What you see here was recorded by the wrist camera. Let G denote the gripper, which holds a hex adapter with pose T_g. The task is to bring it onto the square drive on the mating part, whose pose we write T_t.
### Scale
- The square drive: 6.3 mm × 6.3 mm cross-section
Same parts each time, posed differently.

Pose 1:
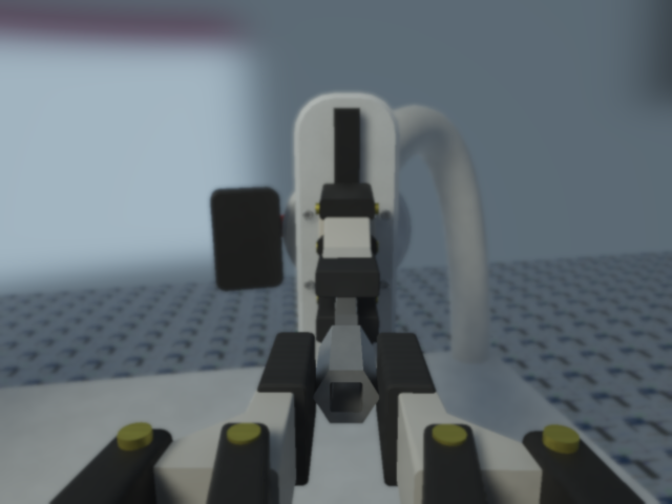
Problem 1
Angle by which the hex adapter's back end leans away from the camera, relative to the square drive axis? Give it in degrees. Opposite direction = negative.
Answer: 0
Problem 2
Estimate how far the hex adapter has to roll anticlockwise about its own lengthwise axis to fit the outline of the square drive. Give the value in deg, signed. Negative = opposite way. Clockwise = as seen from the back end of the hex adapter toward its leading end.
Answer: 0
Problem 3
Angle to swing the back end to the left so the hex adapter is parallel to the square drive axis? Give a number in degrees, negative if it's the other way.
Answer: 0
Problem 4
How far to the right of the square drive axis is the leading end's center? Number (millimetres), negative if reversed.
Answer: 0.0
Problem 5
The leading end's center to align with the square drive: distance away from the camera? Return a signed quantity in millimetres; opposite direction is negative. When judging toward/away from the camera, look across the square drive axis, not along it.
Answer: 0.0
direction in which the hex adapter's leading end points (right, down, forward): [0.02, -0.22, 0.98]

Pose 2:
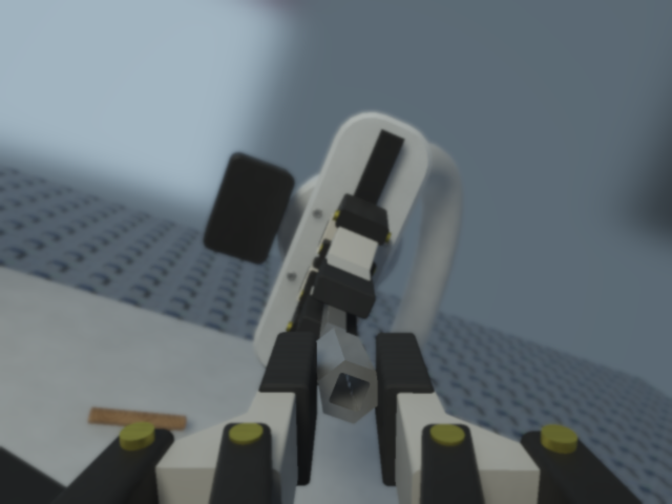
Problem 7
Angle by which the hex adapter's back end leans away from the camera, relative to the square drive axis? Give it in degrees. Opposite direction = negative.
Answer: -7
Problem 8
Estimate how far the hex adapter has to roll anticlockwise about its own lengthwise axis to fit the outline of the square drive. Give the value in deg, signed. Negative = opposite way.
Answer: 0
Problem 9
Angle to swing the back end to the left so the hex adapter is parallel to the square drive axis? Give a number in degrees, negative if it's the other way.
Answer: 6
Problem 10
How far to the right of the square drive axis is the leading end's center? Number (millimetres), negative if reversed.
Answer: 1.5
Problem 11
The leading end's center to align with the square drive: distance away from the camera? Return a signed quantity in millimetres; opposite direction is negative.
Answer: 4.3
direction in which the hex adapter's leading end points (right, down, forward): [-0.10, -0.11, 0.99]

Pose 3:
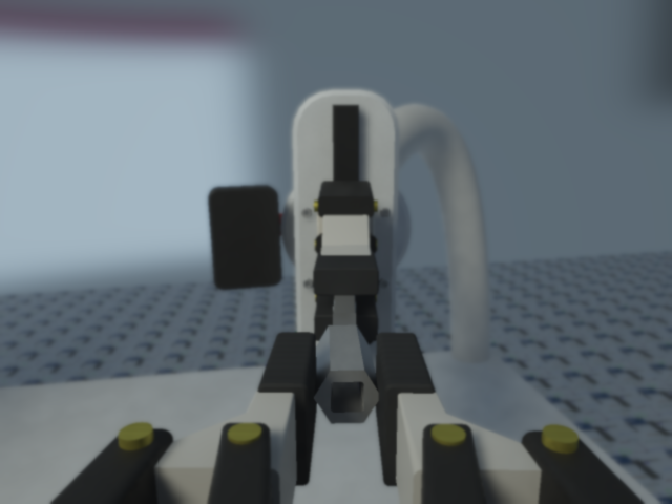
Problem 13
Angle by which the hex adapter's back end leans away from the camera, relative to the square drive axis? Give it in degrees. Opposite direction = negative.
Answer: 0
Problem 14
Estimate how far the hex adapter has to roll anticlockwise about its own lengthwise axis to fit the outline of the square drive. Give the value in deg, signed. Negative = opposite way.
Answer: 0
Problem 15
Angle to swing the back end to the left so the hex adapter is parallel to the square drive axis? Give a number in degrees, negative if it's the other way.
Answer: 3
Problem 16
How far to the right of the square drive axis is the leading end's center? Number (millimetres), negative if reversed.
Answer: -0.4
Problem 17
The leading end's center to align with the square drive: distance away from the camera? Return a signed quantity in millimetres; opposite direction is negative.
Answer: -1.2
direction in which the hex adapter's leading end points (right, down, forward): [-0.03, -0.22, 0.98]

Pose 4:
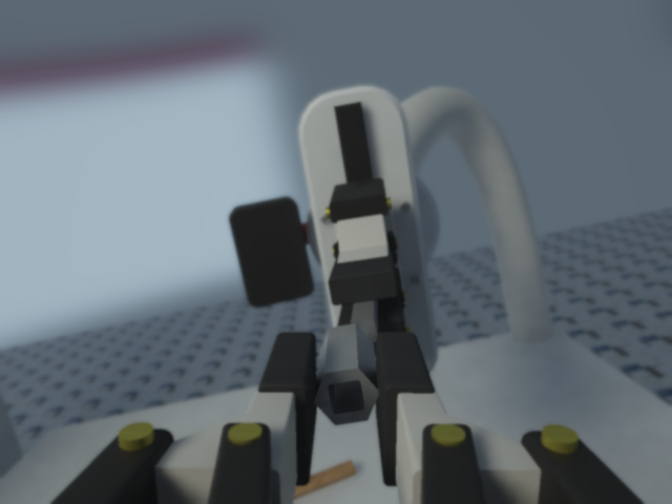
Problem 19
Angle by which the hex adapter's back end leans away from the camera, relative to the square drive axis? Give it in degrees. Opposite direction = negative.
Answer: -1
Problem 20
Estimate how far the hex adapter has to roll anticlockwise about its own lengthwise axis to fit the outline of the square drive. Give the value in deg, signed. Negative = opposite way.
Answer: -1
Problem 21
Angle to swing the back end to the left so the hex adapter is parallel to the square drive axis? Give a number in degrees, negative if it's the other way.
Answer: 4
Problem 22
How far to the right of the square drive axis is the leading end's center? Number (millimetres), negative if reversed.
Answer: -4.2
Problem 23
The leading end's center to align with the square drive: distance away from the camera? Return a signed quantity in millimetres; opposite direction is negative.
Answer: -1.1
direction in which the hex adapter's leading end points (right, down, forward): [0.02, -0.22, 0.98]

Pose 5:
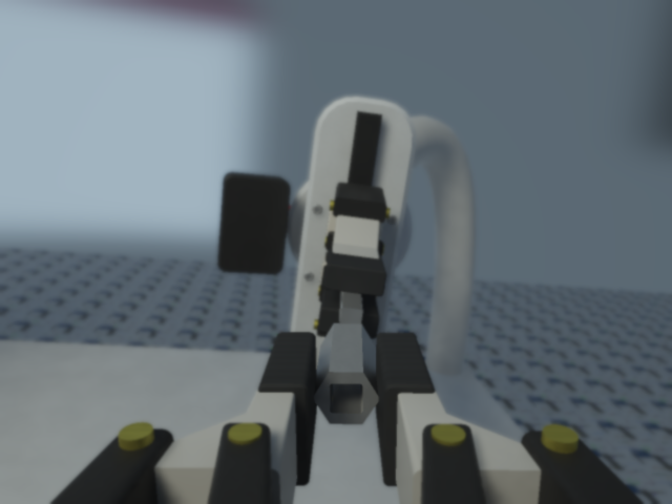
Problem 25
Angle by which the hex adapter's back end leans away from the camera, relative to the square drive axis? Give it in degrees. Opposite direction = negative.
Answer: 2
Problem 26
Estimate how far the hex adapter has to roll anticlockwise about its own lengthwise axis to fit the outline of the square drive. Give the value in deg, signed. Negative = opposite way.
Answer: -8
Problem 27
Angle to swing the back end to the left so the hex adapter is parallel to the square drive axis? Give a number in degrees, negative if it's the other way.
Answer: -1
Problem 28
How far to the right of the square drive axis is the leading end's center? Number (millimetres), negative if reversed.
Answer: -1.0
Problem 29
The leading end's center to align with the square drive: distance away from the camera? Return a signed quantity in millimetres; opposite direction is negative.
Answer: 1.8
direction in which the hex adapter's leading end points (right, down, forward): [0.04, -0.25, 0.97]

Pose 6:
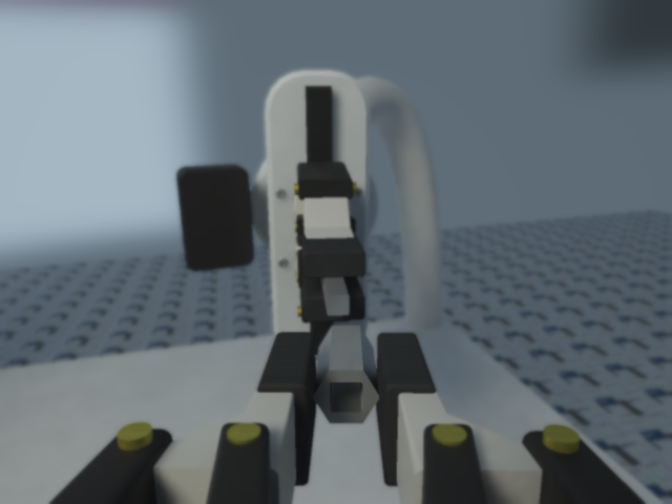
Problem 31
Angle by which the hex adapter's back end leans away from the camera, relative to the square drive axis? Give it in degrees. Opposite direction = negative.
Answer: -5
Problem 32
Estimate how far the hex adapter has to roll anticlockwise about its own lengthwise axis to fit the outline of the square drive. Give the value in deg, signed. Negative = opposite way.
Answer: 0
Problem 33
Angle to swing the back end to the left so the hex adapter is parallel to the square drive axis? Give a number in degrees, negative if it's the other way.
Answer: -5
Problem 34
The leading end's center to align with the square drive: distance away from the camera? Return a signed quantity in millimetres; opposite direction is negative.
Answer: -2.4
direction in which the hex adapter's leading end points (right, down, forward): [0.02, -0.22, 0.98]
